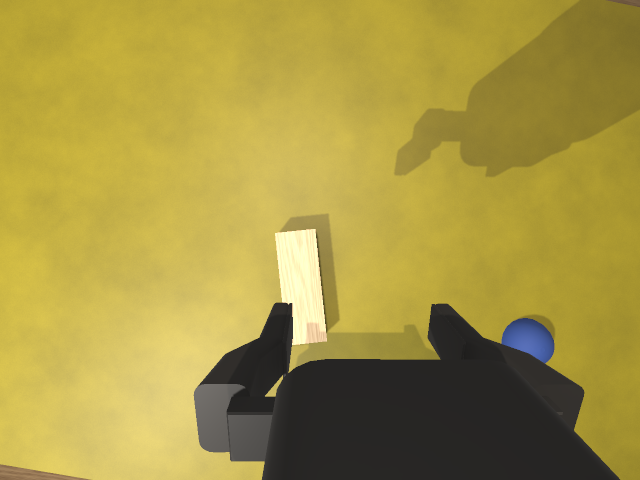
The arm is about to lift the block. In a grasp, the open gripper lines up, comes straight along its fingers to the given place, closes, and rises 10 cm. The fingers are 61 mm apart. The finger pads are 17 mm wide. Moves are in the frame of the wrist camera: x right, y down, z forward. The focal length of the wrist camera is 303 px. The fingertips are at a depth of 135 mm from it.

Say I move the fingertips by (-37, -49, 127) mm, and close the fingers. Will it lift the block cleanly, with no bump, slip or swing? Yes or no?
Yes

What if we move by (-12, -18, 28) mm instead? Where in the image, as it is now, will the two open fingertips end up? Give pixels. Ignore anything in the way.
(274, 272) and (387, 273)

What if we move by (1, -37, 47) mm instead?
(301, 238) and (402, 239)

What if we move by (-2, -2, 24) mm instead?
(292, 304) and (407, 305)

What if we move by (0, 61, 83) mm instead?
(303, 374) and (387, 374)

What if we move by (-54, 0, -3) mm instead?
(168, 322) and (308, 322)

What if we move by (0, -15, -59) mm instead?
(271, 324) and (513, 325)

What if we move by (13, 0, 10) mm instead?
(321, 314) and (448, 315)

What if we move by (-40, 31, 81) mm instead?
(246, 333) and (331, 333)
